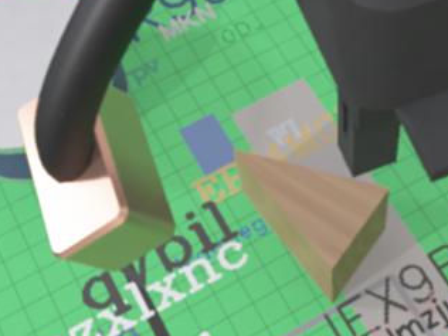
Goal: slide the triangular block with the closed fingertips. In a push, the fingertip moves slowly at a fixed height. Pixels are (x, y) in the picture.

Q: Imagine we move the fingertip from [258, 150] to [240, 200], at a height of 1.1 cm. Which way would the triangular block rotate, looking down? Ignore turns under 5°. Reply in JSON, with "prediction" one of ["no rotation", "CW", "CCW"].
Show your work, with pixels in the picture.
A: In the picture, it goes mostly down.
The center of mass is at [318, 221]. Projected to the push's height, it's at [318, 230].
The push's line passes left of the center of mass.
Pushing down, left of the center of mass, turns it counterclockwise.
Answer: {"prediction": "CCW"}
